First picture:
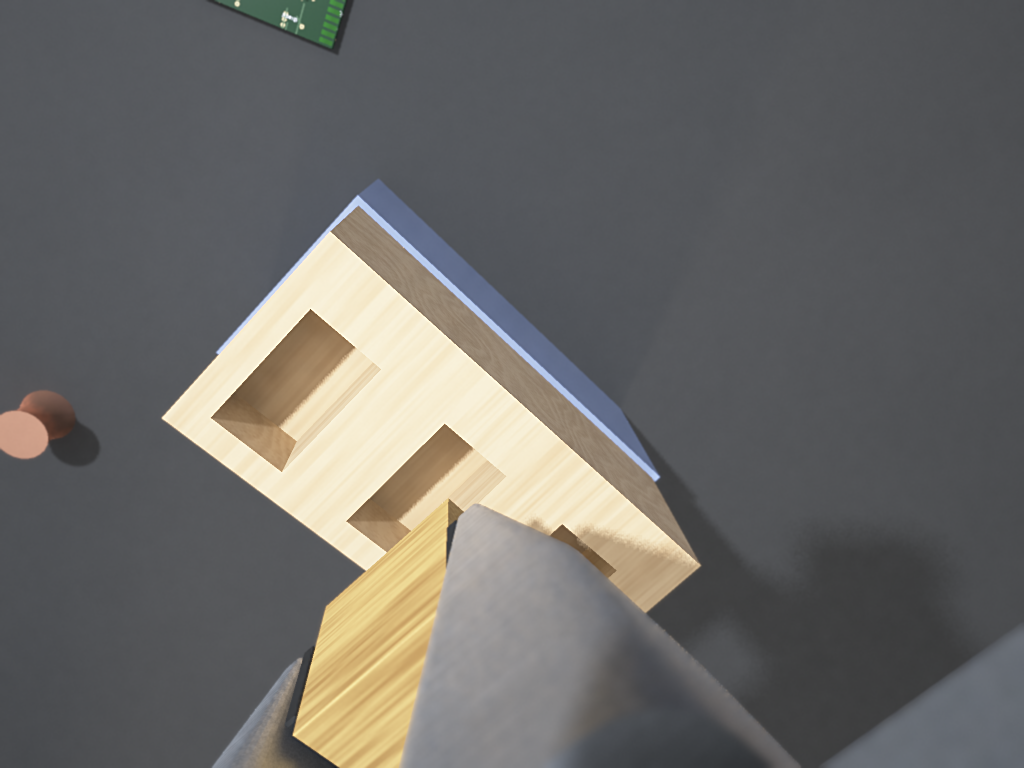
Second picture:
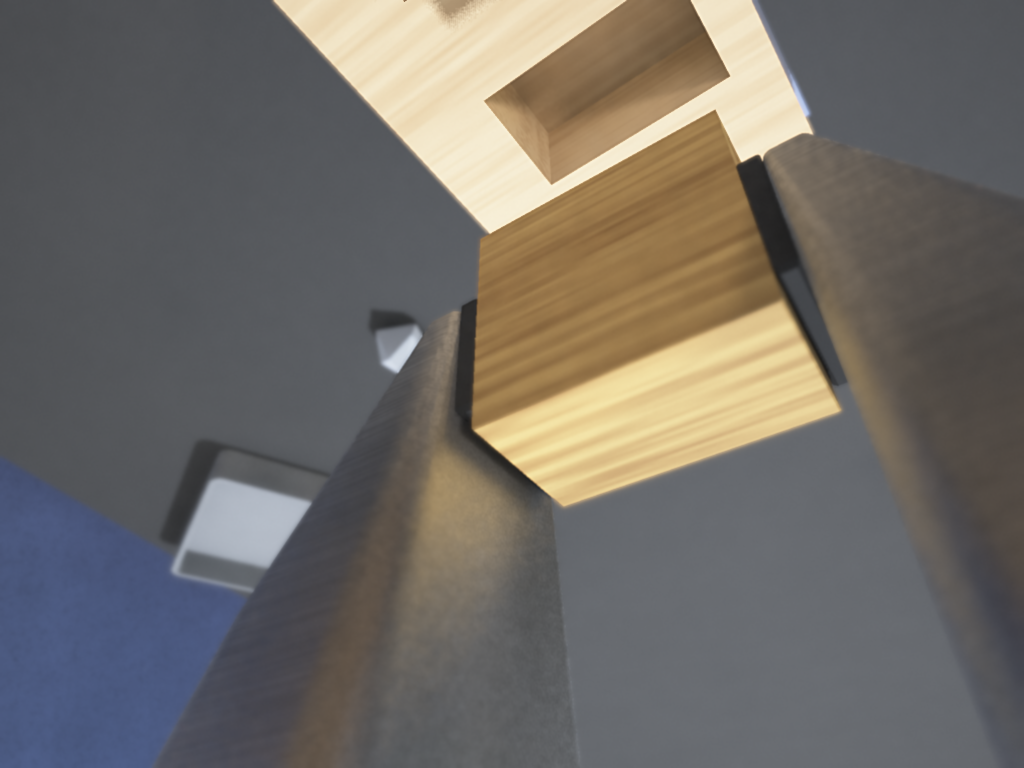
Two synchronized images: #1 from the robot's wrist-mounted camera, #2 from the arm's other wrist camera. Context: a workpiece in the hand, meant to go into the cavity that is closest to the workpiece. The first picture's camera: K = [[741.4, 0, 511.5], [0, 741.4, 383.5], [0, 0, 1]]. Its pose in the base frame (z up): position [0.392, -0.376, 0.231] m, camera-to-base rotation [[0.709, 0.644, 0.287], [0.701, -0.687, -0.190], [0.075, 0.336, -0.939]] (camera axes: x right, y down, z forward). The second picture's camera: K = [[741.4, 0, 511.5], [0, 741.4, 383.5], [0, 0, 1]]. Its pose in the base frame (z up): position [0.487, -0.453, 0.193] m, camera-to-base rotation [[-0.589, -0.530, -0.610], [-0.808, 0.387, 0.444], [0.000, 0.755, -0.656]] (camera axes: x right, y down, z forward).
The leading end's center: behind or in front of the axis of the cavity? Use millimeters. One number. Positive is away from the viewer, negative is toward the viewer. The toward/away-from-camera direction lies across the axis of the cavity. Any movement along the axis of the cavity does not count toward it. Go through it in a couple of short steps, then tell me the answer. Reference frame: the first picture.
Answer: The first picture: leading end at (421, 581), cavity at (426, 498)
The second picture: leading end at (623, 228), cavity at (605, 88)
Let g be the gap along the axis, d the offset away from the first picture's camera, and s the offset to the right in the first picture
s ≈ 0.2 mm
In the first picture it looks 13.7 mm out along the axis: 0.48 g + 0.88 d = 13.7
In the second picture it looks 15.0 mm out along the axis: 0.47 g - 0.77 d - 0.43 s = 15.0
Solving: g = 30.4 mm, d = -1.0 mm
=> -1.0

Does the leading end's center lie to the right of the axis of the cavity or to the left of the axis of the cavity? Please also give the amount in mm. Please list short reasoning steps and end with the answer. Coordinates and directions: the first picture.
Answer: Leading end at (421, 581), cavity at (426, 498)
Gap along the axis ≈ 30.5 mm
Pushed straight in, it lands at (427, 494)
Its miss has a component of 0.8 px to the right
Scale that way ≈ 4.9 px/mm
Offset = 0.8 / 4.9 = 0.2 mm
=> 0.2 mm right

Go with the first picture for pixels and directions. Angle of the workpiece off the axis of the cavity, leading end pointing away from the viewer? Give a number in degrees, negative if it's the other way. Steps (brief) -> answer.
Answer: Leading end at (421, 581)
20 mm back along its center line: (415, 665)
If it were straight, that would be at (415, 665)
The difference has a component of 0.0 px toward the viewer
At about 5.78 px/mm, that's 0.0 / 5.78 = 0.0 mm
Its rear end leans asin(0.0 / 20) = 0° that way
=> 0

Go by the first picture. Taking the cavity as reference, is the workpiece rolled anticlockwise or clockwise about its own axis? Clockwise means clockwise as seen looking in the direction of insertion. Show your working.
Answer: Across its leading end, its midline runs from (385, 552) to (455, 610)
Matched to the cavity, that would run from (384, 554) to (456, 608)
So it's rolled about 2° clockwise
=> Clockwise

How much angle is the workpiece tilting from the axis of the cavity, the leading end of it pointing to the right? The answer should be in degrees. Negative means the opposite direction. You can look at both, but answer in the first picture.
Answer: 0

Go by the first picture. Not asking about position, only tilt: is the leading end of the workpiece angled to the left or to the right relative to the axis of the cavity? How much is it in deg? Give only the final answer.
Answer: 0°
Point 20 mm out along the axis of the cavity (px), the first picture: (422, 552)
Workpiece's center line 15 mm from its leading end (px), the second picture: (638, 320)
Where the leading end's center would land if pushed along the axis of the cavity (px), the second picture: (602, 94)
